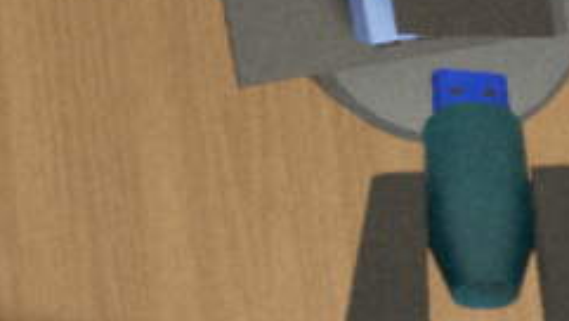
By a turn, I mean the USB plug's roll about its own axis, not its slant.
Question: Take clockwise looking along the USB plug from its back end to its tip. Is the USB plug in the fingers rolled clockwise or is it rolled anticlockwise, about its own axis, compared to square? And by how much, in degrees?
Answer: Clockwise, 10.7 degrees
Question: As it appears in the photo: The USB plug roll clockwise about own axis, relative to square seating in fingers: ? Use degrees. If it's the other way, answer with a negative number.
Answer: 10.7
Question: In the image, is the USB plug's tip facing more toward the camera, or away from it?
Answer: Away
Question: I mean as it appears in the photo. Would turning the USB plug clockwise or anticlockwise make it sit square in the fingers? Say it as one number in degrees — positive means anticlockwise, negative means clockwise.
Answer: 10.7
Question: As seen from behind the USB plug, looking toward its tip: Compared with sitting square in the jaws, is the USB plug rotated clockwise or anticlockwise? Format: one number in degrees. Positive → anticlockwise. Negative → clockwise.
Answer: -10.7
